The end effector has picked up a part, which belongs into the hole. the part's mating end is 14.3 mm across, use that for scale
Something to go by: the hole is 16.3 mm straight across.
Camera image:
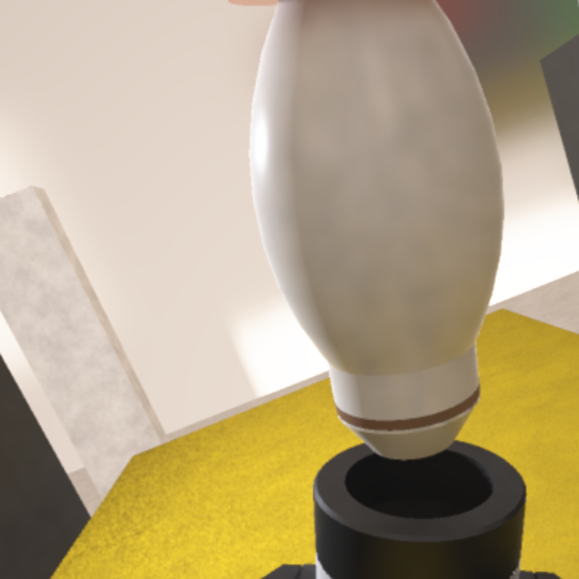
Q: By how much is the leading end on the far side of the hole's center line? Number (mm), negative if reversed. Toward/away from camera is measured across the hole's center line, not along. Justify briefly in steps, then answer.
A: Leading end at [413, 437], hole at [419, 479]
Gap along the axis ≈ 6.3 mm
Pushed straight in, it lands at [412, 491]
Its miss has a component of 12.6 px nearer to the camera
Scale that way ≈ 4.56 px/mm
Offset = 12.6 / 4.56 = 2.8 mm
Final answer: -2.8
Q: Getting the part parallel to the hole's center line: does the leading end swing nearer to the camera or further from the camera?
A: nearer
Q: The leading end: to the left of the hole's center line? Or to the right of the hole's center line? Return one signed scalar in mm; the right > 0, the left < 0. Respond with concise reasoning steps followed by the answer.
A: Leading end at [413, 437], hole at [419, 479]
Gap along the axis ≈ 6.3 mm
Pushed straight in, it lands at [412, 491]
Its miss has a component of 6.7 px to the left
Scale that way ≈ 9.37 px/mm
Offset = 6.7 / 9.37 = 0.7 mm
Final answer: -0.7
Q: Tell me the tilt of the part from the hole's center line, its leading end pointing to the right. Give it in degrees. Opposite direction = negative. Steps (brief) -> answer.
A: Leading end at [413, 437]
30 mm back along its center line: [367, 120]
If it were straight, that would be at [419, 116]
The difference has a component of 51.1 px to the left
At about 11.94 px/mm, that's 51.1 / 11.94 = 4.3 mm
Its back end leans asin(4.3 / 30) = 8° that way, so its leading end points to the right
Final answer: 8
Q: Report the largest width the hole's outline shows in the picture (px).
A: 150 px
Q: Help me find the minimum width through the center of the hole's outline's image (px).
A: 72 px
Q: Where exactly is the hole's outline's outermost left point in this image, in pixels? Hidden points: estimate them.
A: [345, 477]
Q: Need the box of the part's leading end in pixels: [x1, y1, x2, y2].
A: [371, 418, 456, 459]
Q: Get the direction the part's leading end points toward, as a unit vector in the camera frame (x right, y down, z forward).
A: [0.14, 0.89, 0.44]
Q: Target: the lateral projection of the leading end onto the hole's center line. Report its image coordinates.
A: [420, 426]
